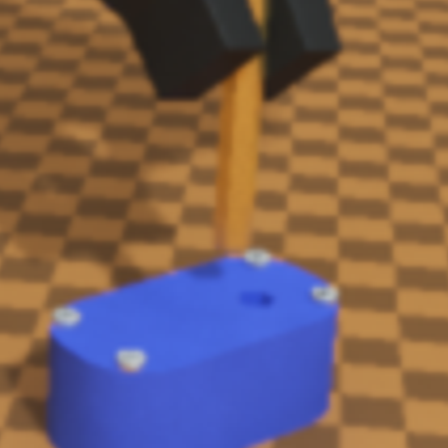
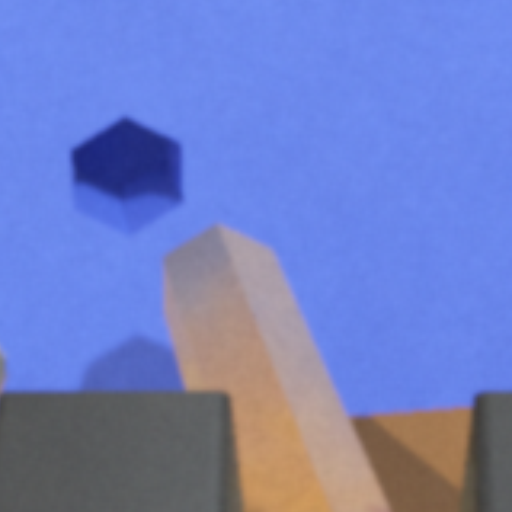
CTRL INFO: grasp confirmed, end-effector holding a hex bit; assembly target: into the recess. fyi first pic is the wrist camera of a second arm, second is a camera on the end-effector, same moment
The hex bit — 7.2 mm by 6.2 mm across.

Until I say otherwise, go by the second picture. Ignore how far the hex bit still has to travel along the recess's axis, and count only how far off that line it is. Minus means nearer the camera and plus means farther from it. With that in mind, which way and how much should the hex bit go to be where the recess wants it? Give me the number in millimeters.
-4 mm

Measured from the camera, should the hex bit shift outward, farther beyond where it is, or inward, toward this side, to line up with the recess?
Inward

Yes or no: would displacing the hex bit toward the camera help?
Yes

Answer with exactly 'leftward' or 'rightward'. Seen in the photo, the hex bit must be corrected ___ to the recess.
leftward

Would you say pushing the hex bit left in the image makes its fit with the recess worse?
No

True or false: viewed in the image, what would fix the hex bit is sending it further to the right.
False
